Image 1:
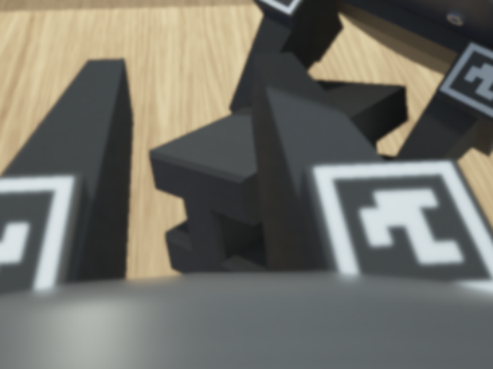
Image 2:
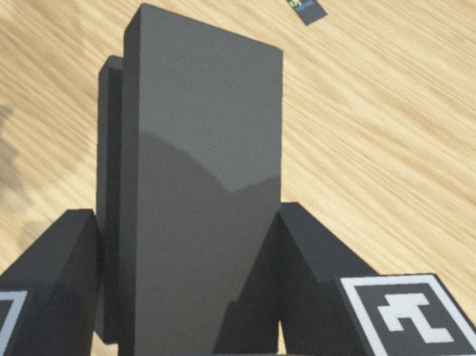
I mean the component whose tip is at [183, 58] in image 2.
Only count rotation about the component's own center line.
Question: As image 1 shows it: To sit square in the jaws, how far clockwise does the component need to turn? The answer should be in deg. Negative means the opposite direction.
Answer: 27
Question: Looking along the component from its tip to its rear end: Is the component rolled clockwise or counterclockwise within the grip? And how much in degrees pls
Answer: 27° counterclockwise
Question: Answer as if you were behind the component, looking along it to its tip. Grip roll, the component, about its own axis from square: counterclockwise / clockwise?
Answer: clockwise
